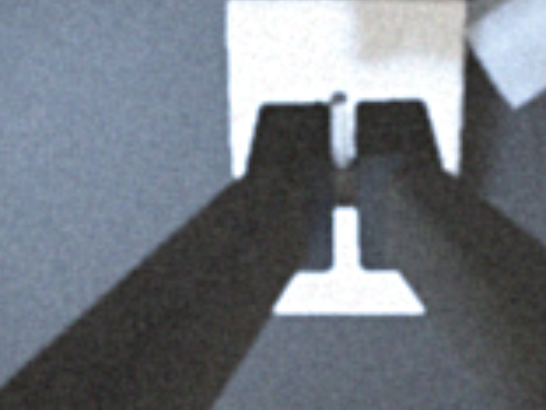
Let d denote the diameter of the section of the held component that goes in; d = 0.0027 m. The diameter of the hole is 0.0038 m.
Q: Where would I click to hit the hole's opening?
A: (339, 99)

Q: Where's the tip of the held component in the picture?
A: (340, 104)

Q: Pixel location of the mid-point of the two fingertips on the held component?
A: (343, 151)

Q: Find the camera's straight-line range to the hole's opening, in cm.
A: 16.7 cm

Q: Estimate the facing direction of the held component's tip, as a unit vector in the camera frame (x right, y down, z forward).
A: [-0.04, -0.30, 0.95]

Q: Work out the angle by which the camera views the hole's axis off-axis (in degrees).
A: 20°

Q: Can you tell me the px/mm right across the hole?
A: 5.5

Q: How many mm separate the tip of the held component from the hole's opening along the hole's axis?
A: 9.3 mm

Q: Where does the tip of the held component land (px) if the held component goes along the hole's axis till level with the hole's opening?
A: (340, 86)

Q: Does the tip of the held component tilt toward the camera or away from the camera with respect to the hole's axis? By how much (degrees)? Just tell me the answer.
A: 0°

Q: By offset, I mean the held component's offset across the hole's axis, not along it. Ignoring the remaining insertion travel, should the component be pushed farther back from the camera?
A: Yes.
